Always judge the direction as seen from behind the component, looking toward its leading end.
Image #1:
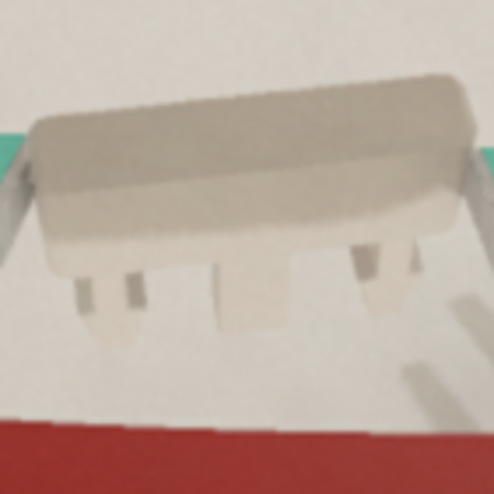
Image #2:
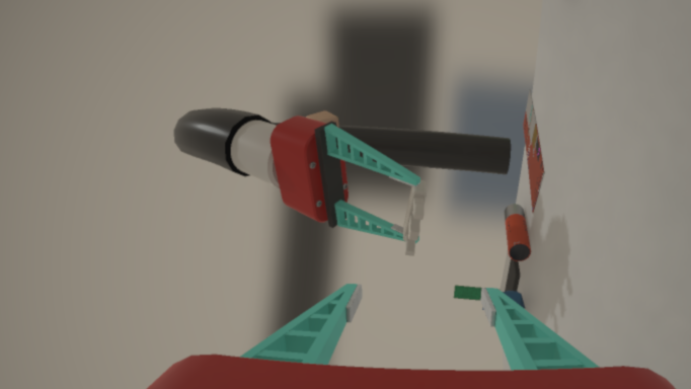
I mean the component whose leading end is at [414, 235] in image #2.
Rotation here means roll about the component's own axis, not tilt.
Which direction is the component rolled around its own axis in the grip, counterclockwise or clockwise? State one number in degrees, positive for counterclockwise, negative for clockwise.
10.1
